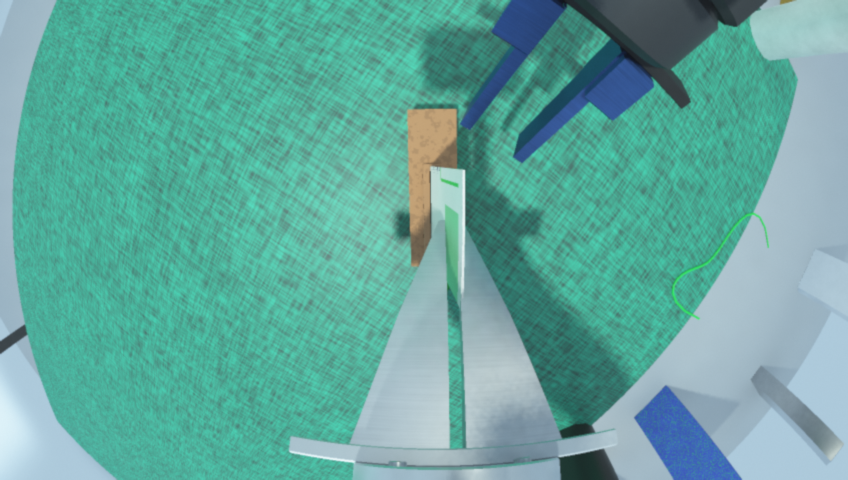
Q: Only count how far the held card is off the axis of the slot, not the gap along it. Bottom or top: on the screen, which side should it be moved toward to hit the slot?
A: bottom

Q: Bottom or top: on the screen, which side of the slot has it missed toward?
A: top

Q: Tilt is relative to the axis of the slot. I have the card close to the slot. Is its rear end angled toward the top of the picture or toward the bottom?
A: Top

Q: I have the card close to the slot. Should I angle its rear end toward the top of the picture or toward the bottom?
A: Bottom

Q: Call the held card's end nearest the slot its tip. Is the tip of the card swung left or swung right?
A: It's swung left.

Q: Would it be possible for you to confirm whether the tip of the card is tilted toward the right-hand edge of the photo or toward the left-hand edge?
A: It is tilted toward the left-hand edge.

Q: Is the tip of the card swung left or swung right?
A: It's swung left.
